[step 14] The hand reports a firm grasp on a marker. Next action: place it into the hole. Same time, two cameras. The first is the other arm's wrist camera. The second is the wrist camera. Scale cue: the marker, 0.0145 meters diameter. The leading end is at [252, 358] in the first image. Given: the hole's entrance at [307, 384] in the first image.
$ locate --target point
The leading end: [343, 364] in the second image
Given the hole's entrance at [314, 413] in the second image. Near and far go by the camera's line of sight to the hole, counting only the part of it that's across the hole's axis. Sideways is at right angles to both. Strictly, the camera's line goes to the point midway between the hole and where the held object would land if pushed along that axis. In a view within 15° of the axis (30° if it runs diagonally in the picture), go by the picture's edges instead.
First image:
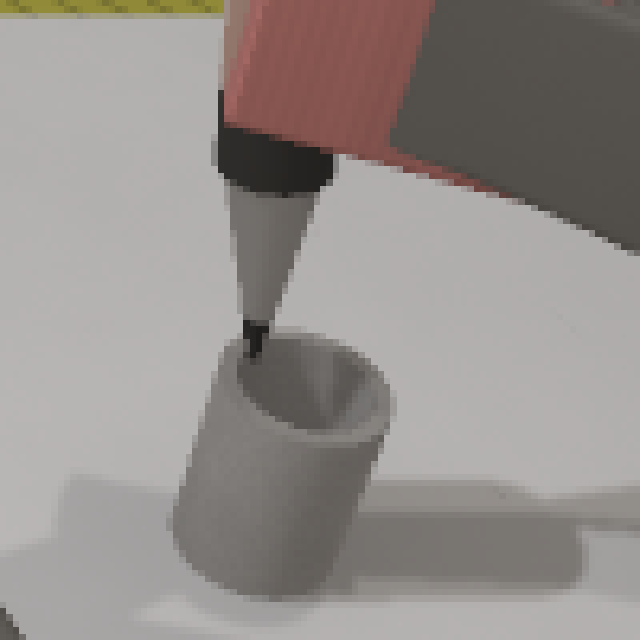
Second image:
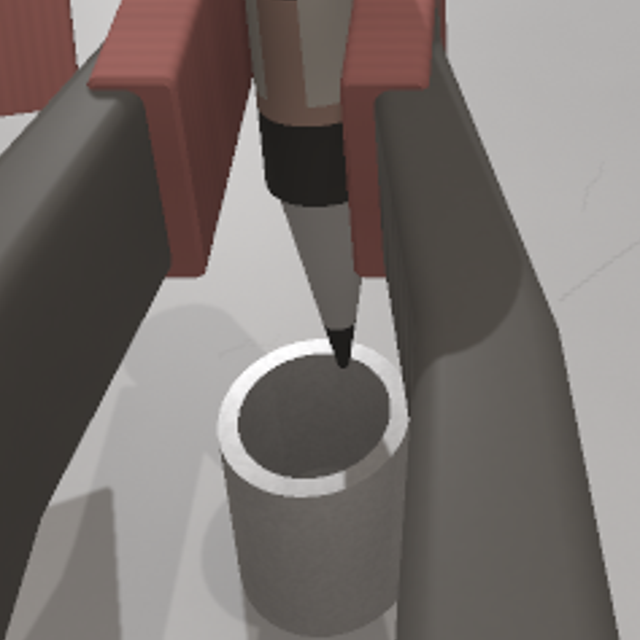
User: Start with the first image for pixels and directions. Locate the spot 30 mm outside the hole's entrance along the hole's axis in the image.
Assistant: [372, 180]

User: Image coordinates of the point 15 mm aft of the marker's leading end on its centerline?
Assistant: [264, 259]

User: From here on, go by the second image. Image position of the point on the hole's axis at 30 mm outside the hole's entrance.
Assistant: [294, 229]

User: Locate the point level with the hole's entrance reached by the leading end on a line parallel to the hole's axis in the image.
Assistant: [343, 365]

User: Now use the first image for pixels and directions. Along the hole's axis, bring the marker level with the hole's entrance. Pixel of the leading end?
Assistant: [252, 359]

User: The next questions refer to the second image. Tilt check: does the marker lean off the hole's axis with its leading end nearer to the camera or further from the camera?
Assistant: nearer

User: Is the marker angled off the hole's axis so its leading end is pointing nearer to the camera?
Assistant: yes

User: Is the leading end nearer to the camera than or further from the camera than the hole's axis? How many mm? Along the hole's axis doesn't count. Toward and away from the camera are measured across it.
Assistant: 6.6 mm further
